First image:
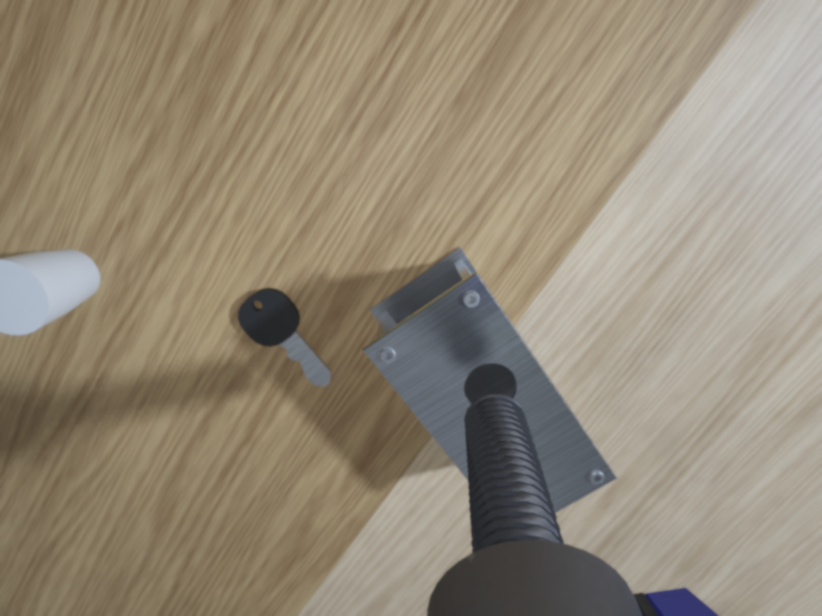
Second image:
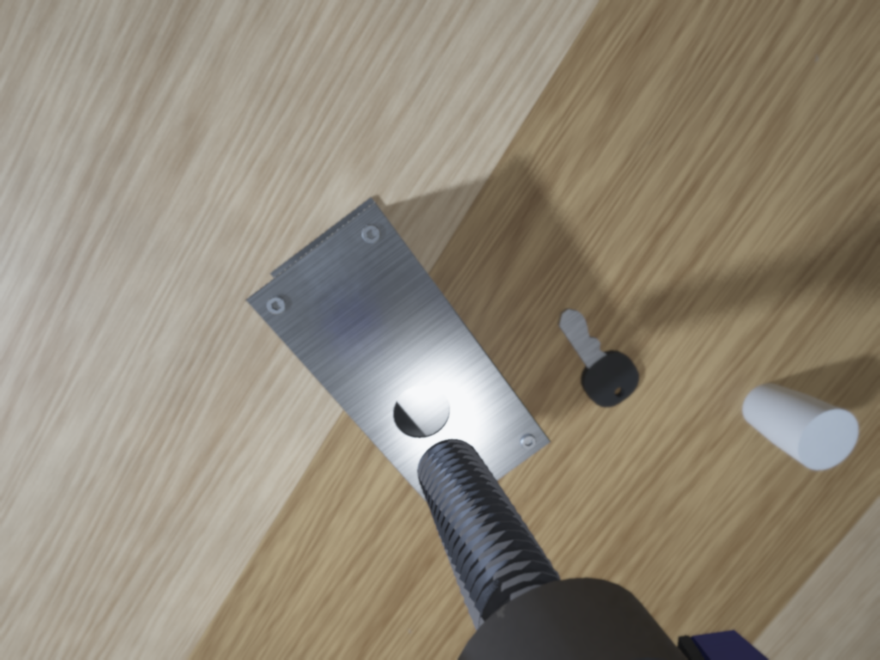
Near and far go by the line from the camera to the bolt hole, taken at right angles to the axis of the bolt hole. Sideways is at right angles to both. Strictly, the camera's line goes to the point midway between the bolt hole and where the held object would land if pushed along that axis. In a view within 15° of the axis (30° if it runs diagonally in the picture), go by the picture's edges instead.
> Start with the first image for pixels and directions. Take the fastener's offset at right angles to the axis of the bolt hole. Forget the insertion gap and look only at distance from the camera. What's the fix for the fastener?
Move it away from the camera.

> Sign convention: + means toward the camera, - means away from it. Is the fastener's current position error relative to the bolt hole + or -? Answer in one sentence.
The error is +.

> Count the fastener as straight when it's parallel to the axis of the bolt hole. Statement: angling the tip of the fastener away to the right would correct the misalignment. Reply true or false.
false

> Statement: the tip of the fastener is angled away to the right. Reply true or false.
true

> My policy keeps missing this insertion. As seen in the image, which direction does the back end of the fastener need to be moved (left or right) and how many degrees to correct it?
Right, 5 degrees

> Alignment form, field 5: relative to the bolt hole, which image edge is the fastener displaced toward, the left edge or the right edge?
Left edge

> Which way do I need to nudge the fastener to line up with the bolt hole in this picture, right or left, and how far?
Right, 2 mm
